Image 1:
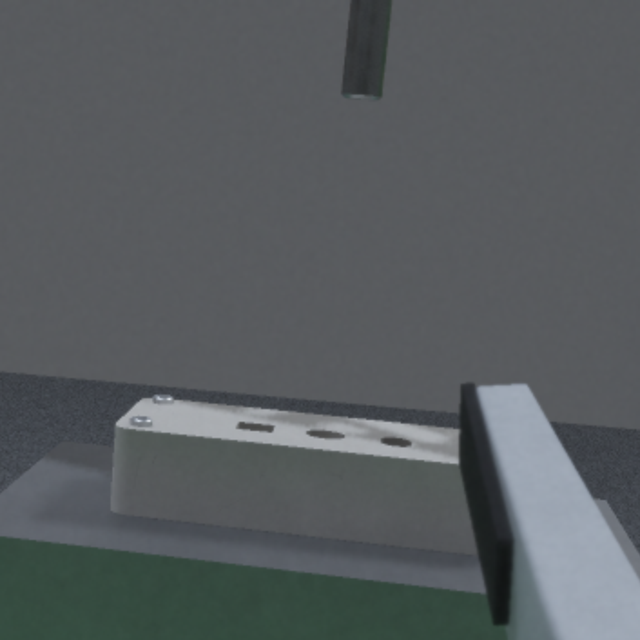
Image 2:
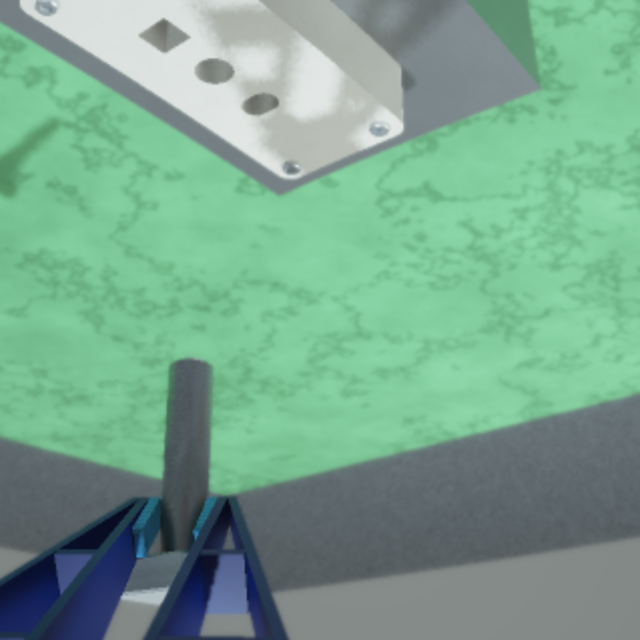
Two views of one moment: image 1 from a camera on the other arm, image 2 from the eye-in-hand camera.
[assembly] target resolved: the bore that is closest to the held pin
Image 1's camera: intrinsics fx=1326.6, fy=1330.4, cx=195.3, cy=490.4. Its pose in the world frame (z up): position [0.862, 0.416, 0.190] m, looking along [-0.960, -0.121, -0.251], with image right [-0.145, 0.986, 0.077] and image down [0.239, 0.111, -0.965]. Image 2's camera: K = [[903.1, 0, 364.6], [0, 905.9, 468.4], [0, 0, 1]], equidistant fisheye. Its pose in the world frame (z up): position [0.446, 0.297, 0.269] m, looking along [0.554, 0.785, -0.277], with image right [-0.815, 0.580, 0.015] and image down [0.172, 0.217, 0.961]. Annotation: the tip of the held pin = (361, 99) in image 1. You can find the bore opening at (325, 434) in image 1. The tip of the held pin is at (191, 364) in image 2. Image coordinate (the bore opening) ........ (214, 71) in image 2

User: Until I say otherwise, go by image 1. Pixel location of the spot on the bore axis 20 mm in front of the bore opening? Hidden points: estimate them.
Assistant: (334, 347)
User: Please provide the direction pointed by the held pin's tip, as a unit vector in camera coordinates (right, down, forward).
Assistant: [-0.08, 0.96, 0.25]
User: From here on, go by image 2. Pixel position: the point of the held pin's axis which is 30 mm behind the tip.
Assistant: (184, 517)
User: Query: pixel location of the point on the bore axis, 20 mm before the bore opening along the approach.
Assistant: (207, 139)
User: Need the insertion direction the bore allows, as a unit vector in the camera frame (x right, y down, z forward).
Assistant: [-0.01, -0.96, 0.28]
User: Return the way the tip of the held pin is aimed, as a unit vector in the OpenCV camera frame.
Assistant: [-0.01, -0.96, 0.27]
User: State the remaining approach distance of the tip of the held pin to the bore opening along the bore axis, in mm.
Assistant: 73 mm
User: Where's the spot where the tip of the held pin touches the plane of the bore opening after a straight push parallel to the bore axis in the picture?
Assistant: (214, 72)
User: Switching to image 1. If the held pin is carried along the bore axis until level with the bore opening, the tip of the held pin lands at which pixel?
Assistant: (326, 434)
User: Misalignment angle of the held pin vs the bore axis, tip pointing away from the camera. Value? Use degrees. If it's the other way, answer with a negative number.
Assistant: 0
